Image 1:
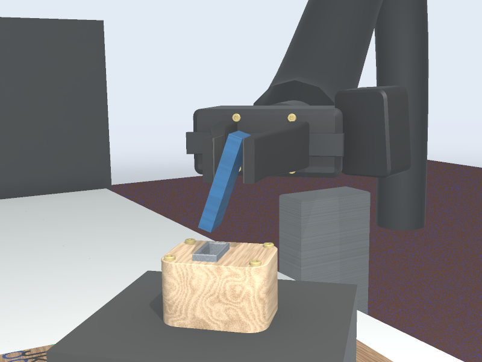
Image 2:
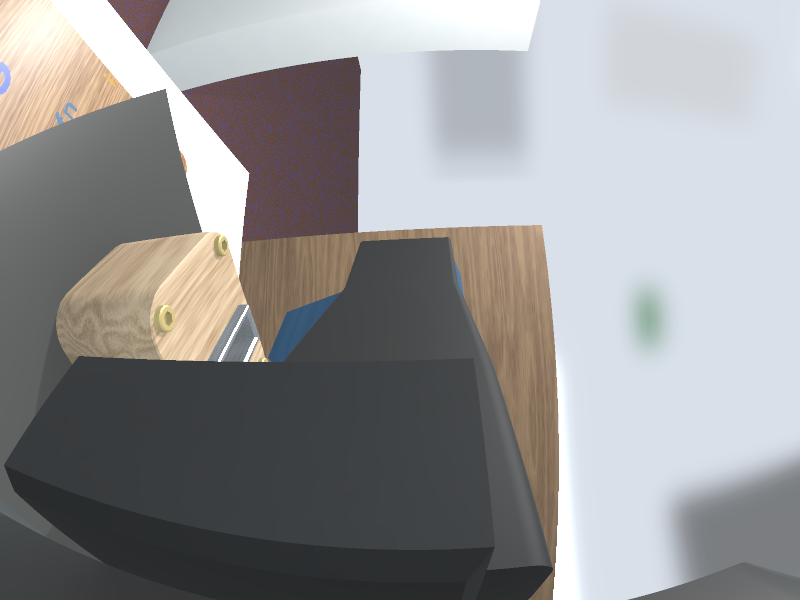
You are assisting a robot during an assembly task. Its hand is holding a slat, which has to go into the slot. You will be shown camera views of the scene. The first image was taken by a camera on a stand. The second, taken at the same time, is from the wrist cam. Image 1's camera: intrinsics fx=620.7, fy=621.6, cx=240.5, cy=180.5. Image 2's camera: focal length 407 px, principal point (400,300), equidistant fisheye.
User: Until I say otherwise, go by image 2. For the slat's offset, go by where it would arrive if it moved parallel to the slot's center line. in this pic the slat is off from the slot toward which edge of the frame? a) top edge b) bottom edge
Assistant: a
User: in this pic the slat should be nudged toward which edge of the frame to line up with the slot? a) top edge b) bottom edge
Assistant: b
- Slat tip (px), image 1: (209,225)
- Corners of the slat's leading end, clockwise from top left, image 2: (286,312), (298,330), (282,376), (267,357)
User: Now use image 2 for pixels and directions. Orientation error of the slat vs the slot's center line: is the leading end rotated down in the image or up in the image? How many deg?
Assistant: Down, 14.5 degrees
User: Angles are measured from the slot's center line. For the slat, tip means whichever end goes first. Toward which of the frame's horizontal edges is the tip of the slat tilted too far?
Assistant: Toward the bottom edge
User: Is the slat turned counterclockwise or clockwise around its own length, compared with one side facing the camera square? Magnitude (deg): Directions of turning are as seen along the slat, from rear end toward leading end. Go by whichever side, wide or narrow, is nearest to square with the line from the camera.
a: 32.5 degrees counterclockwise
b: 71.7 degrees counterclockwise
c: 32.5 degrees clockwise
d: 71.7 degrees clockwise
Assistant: a
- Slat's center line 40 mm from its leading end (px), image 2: (423,295)
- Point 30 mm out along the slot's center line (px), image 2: (348,347)
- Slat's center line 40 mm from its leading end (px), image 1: (234,151)
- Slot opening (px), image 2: (241,348)
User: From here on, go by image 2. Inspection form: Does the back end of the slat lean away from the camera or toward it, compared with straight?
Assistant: The back end leans 13.4° toward the camera.
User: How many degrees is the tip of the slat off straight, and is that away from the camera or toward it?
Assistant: 13.4°, away from the camera
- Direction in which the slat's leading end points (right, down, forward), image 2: [-0.91, 0.31, 0.26]
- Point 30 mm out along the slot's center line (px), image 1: (210,189)
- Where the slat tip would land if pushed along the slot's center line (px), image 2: (244,343)
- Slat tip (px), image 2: (284,342)
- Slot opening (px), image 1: (211,247)
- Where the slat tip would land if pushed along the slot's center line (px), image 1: (210,249)
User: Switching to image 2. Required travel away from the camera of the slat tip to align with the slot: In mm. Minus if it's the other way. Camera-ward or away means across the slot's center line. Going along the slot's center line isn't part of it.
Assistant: -1.7
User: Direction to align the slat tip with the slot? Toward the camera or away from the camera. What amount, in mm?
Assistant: Toward, 1.7 mm
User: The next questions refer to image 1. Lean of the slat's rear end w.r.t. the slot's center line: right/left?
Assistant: Right
